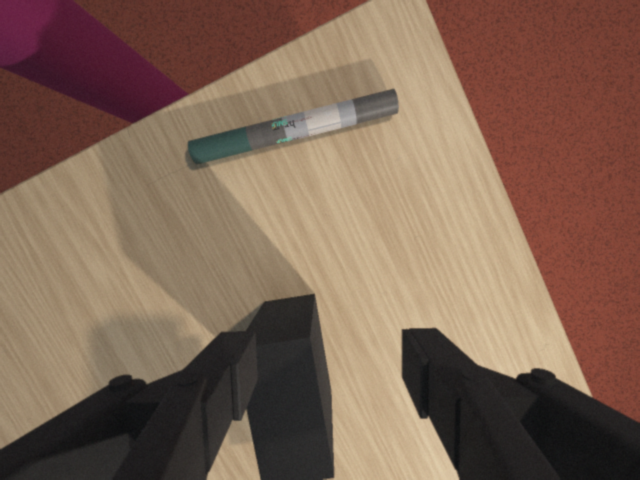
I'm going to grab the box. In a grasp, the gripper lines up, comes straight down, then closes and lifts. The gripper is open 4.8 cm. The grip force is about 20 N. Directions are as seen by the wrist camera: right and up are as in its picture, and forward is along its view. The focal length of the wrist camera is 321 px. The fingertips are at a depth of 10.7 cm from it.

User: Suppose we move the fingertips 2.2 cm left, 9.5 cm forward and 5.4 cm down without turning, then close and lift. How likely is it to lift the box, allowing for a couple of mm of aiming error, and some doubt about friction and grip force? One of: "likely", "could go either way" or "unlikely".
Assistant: could go either way
